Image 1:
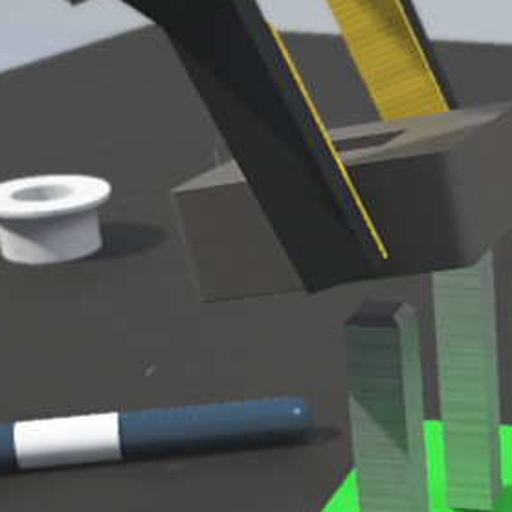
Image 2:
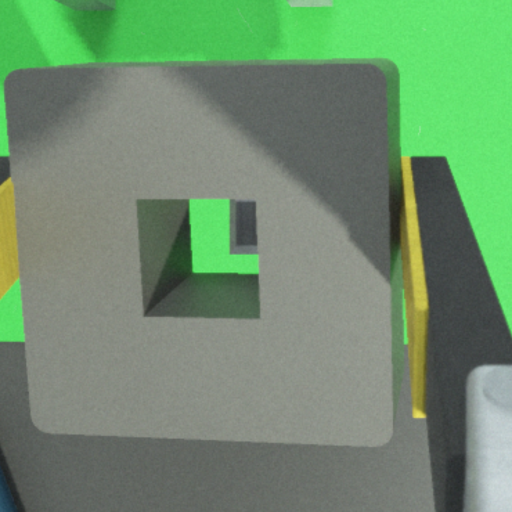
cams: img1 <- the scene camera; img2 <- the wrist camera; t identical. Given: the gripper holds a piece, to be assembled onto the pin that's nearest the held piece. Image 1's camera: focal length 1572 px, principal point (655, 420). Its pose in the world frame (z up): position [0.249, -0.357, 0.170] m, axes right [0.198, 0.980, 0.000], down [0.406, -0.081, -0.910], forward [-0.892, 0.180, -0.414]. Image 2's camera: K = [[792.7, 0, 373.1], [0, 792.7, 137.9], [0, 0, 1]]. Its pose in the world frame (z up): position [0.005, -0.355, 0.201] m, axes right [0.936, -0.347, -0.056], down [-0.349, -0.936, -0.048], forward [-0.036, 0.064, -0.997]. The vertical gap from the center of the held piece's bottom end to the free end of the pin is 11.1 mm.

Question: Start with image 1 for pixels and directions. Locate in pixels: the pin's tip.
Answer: (379, 308)

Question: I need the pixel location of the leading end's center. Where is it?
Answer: (379, 248)

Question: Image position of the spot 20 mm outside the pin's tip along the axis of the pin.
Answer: (371, 201)

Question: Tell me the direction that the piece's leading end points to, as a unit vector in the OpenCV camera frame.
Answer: [0.17, 0.93, 0.33]

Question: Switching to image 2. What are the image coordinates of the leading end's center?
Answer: (240, 223)

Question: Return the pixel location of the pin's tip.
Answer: (258, 223)

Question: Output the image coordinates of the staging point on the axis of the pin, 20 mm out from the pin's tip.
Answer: (229, 231)

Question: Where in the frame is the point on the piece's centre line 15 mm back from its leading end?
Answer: (208, 250)

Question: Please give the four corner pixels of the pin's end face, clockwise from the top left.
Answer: (236, 201), (280, 201), (280, 245), (236, 245)

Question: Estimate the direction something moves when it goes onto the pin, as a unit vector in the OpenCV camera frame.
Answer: [0.06, 0.05, 1.00]

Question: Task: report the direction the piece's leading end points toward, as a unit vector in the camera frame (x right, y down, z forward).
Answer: [0.12, -0.14, 0.98]

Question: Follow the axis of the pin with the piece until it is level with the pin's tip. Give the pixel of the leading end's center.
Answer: (255, 219)

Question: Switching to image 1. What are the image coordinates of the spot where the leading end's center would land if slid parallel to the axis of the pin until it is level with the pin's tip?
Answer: (383, 307)

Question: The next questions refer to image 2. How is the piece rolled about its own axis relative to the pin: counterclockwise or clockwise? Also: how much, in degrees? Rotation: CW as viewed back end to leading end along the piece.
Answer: 0.0°

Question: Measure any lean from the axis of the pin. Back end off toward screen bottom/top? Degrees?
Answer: Toward screen bottom, 10.6°

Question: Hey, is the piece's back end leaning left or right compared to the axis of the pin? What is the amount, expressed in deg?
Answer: Left, 3.5°

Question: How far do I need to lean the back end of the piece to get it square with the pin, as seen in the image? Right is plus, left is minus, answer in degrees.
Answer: 3.5°

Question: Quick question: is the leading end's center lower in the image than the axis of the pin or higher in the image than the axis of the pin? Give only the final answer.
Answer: Higher

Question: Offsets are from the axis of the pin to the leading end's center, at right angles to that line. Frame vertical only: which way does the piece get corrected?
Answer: Toward the bottom

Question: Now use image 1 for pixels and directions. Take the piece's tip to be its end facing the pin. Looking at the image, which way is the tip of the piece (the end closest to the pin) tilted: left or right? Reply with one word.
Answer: right

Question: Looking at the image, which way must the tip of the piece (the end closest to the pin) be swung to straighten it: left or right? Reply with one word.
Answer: left
